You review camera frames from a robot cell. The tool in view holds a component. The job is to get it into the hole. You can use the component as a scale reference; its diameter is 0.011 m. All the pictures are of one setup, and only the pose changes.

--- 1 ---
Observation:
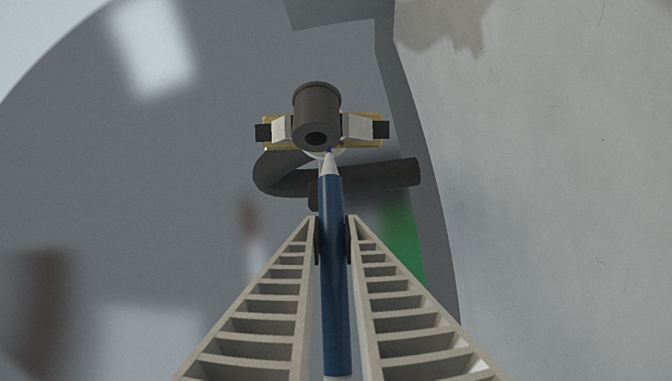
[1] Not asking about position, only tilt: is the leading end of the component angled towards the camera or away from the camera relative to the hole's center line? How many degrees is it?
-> 0°
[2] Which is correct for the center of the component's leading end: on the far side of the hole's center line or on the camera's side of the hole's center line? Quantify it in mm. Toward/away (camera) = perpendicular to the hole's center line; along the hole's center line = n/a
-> far side, 1.2 mm
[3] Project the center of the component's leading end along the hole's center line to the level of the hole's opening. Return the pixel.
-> [328, 140]

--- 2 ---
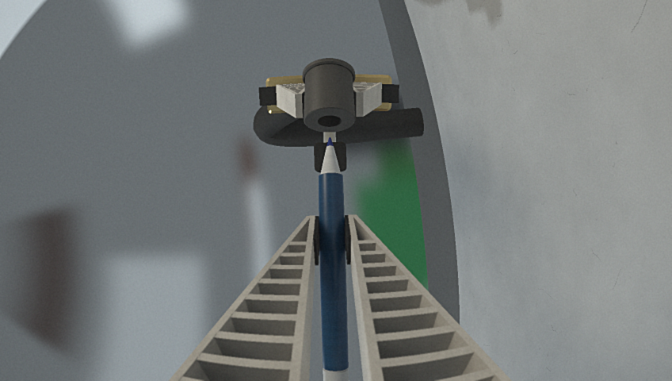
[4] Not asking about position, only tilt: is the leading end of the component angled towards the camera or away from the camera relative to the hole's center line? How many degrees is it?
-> 0°
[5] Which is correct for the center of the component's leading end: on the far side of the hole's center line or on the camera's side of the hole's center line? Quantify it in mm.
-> 0.0 mm
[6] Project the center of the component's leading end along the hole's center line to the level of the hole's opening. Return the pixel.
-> [329, 121]

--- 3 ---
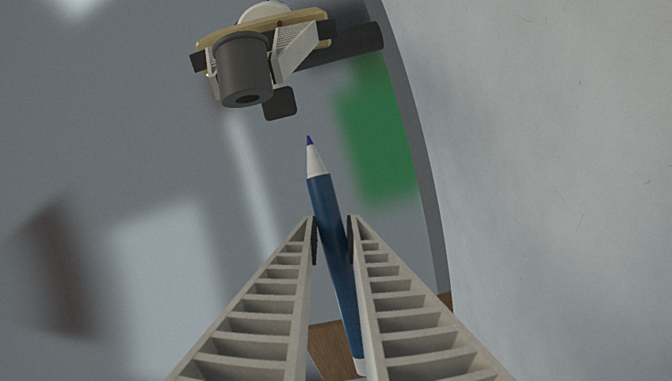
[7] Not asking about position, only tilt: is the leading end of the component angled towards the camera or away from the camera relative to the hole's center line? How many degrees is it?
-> away, 7°
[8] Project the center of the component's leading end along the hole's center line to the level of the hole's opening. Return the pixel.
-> [298, 87]

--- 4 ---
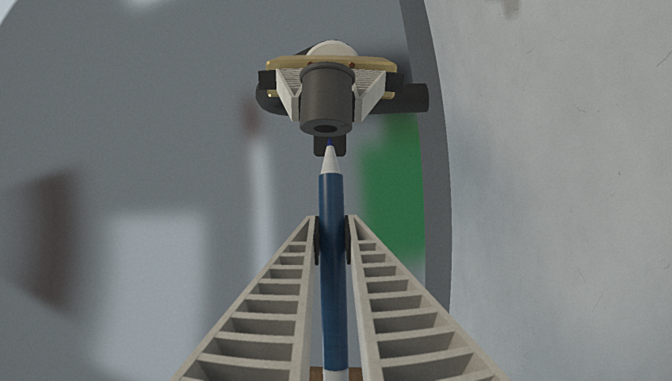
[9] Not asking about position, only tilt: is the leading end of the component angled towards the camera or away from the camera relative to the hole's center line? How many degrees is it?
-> away, 8°
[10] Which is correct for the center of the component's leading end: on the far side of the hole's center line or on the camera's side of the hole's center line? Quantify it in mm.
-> far side, 1.3 mm
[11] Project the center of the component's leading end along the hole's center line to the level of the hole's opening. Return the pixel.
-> [330, 130]

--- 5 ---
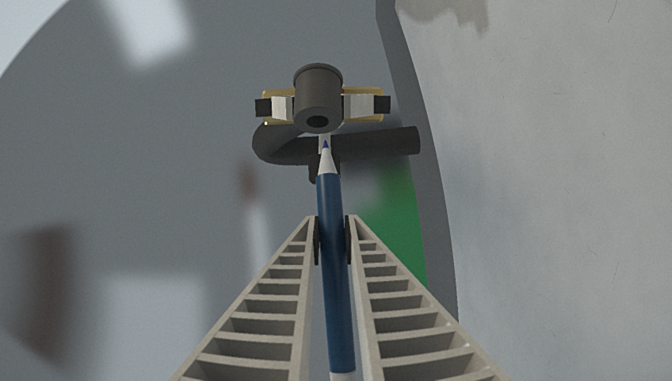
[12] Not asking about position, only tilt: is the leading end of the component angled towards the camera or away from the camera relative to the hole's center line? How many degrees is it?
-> towards, 1°
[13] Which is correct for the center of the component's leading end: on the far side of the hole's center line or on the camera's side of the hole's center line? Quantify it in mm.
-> camera's side, 1.5 mm
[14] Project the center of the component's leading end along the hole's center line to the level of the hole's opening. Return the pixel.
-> [325, 120]

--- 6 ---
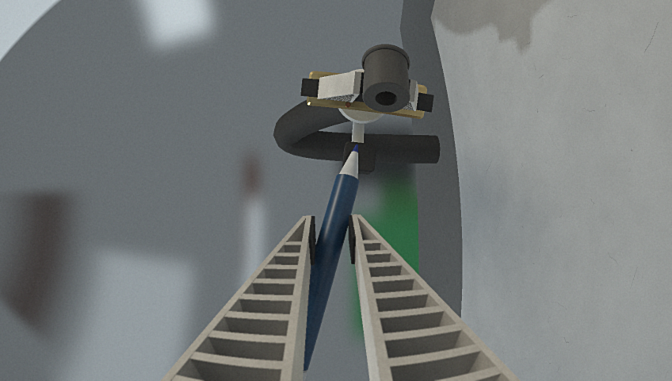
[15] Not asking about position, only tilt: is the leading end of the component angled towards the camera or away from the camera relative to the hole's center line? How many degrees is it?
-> away, 2°
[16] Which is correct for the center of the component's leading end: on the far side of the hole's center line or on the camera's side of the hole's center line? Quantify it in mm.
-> far side, 3.9 mm
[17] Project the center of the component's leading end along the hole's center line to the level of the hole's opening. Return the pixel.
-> [360, 102]

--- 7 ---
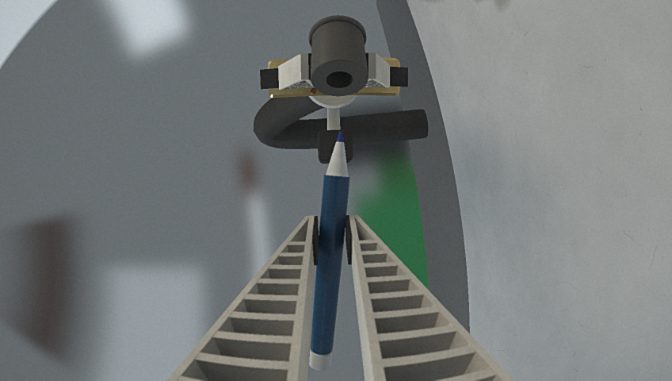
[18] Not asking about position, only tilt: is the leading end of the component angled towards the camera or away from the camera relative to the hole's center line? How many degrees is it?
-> towards, 20°
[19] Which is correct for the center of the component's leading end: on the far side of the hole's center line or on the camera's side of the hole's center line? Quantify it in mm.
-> far side, 9.5 mm
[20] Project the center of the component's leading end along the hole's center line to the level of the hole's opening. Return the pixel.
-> [339, 93]

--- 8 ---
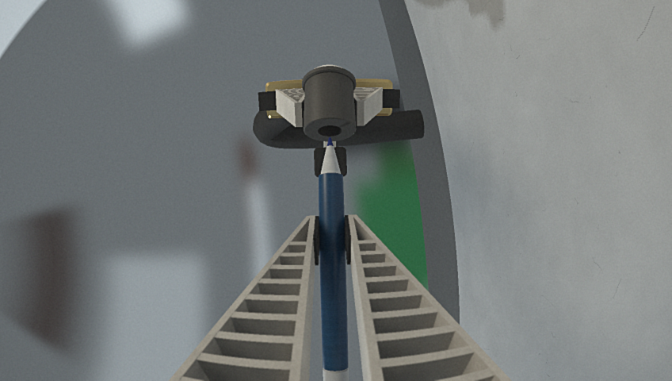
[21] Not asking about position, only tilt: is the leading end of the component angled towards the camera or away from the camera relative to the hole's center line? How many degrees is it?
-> 0°
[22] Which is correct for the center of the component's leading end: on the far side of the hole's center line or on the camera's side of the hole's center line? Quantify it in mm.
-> far side, 0.1 mm
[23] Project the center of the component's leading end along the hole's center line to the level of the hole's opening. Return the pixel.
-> [329, 131]
